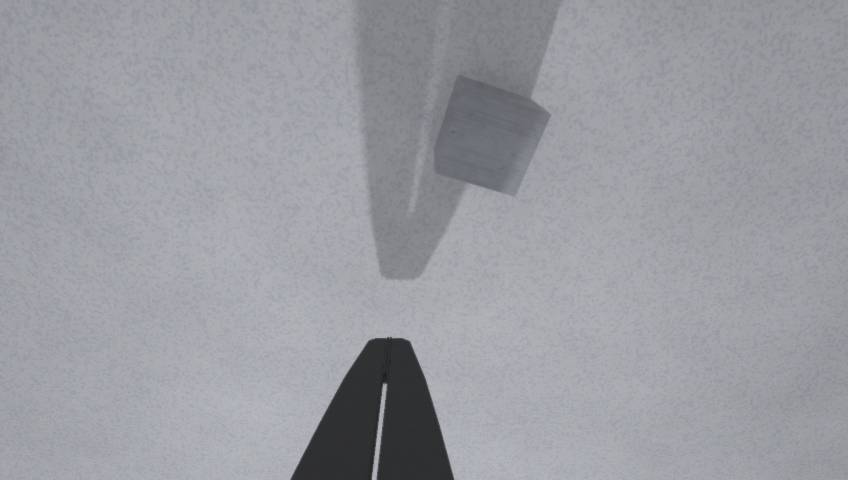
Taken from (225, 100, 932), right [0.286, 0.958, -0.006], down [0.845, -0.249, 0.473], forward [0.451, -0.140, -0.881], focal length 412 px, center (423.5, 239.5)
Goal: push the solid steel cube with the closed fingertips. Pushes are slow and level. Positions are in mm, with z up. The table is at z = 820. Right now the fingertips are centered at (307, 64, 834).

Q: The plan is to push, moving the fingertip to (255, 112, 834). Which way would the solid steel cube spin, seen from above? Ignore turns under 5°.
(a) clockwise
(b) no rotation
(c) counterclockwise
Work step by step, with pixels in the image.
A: The push goes from (389, 342) to (508, 137).
In the image, it goes mostly up.
The center of mass is at (485, 133). Projected to the push's height, it's at (487, 137).
The push's line passes right of the center of mass.
Pushing up, right of the center of mass, turns it counterclockwise.
Answer: c

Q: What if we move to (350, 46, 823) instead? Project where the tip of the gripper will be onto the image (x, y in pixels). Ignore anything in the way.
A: (384, 412)

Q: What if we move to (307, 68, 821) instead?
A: (404, 313)

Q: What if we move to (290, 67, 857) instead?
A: (370, 351)
